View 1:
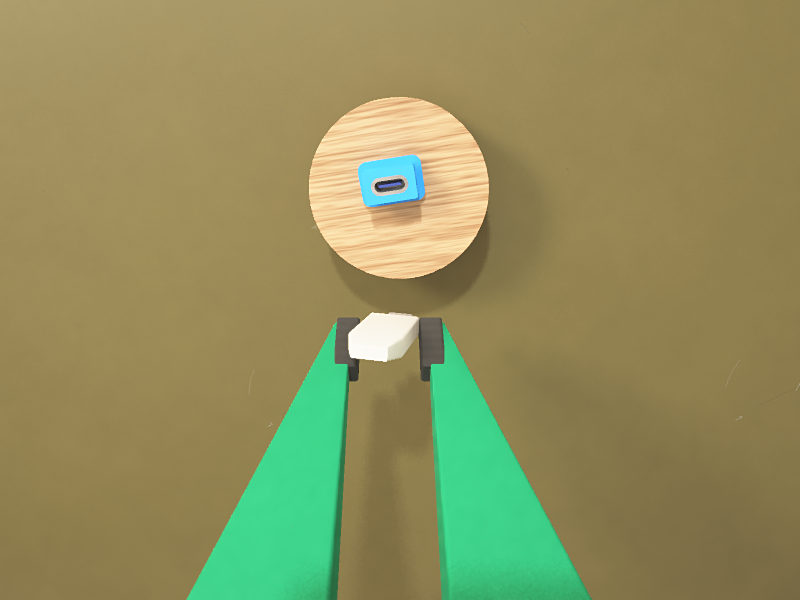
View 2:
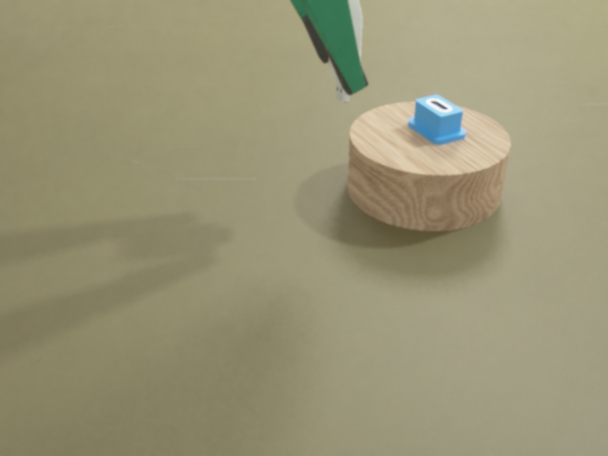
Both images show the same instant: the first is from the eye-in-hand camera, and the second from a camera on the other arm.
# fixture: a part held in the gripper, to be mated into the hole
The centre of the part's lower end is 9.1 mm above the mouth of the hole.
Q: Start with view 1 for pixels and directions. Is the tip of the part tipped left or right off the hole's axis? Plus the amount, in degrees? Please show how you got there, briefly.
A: Tip at (400, 316)
30 mm back along its center line: (371, 349)
If it were straight, that would be at (394, 360)
The difference has a component of 25.4 px left
At about 3.95 px/mm, that's 25.4 / 3.95 = 6.4 mm
Its rear end leans asin(6.4 / 30) = 12° that way, so its tip points right
Final answer: right, 12 deg
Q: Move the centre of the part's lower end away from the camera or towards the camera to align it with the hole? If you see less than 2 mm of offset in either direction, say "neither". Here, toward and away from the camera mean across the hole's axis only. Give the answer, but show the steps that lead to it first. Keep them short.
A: View 1: tip at (400, 316), hole at (389, 185)
View 2: tip at (342, 99), hole at (439, 105)
Let g be the gap along the axis, d the offset away from view 1's camera, and s the offset to the right in view 1
s ≈ 12.1 mm
In view 1 it looks 33.9 mm out along the axis: 0.16 g + 0.96 d - 0.21 s = 33.9
In view 2 it looks -0.8 mm out along the axis: 0.91 g - 0.12 d - 0.39 s = -0.8
Solving: g = 9.1 mm, d = 36.4 mm
Final answer: towards
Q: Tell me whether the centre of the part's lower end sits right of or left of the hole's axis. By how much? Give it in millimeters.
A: right, 12.1 mm
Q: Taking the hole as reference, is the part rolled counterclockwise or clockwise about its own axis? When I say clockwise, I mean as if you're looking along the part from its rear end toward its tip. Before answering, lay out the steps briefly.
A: Across its tip, its midline runs from (387, 315) to (414, 318)
Matched to the hole, that would run from (388, 317) to (413, 316)
So it's rolled about 10° clockwise
Final answer: clockwise
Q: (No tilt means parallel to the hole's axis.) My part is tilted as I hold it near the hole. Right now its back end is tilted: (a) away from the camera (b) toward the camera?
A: b
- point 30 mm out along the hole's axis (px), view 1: (381, 203)
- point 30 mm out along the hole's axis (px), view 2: (448, 20)
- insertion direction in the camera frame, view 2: [0.00, 0.82, 0.57]
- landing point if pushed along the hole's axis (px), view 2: (341, 125)
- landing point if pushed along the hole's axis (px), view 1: (402, 306)
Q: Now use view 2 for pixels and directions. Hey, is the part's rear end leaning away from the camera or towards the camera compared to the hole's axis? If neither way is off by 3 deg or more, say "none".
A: away
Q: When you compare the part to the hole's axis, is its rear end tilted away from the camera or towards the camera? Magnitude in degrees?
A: away, 13 deg
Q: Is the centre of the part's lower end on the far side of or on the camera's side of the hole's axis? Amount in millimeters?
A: camera's side, 20.0 mm
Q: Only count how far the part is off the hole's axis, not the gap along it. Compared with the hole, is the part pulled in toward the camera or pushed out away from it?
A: Pulled in
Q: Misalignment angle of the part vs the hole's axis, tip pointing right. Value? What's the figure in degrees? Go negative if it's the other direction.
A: 0
